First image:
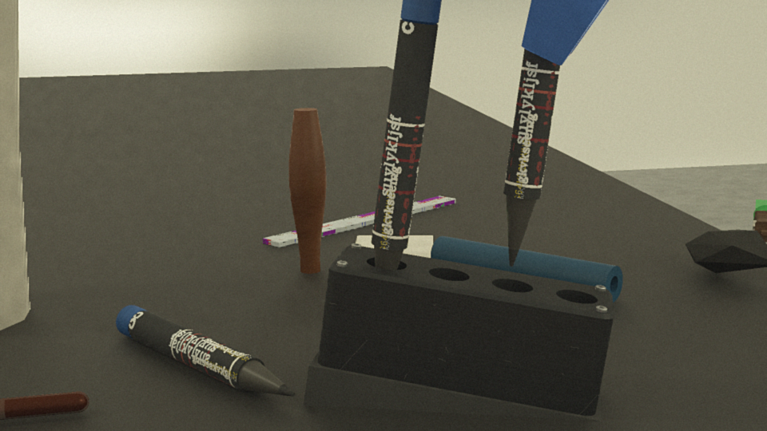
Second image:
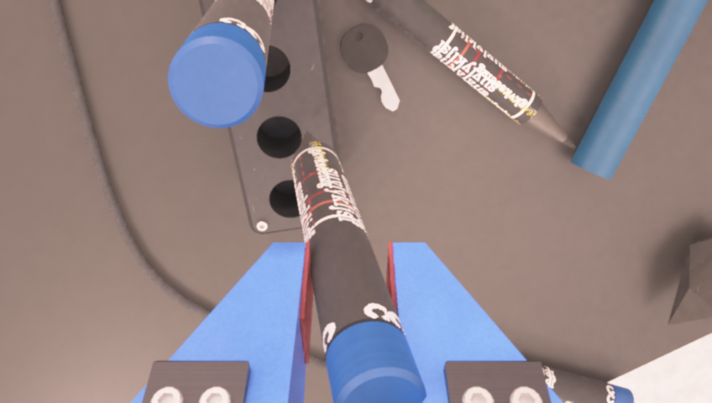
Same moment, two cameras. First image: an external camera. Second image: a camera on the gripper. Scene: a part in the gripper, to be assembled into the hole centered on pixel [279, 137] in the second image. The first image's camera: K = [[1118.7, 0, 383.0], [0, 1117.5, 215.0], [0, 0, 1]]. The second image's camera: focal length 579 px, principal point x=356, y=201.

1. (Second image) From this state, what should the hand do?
Swing the part's rear end 3° left, pivoting on its leading end. Shift the part 11 mm left and 4 mm to the far side. Then push it straight in.
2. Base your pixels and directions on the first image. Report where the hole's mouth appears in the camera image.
x=512, y=285
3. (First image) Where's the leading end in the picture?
x=511, y=265
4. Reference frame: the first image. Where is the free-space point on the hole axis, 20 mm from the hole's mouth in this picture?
x=519, y=241
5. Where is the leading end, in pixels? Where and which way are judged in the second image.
x=306, y=133
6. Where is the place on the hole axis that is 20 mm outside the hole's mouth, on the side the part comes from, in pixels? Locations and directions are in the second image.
x=278, y=157
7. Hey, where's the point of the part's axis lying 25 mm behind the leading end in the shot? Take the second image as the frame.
x=313, y=156
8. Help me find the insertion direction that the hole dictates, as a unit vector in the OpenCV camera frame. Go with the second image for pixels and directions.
[-0.11, -0.45, 0.88]
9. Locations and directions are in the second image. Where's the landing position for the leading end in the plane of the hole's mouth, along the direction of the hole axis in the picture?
x=306, y=128
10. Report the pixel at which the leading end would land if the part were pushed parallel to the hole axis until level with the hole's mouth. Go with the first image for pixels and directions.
x=509, y=277
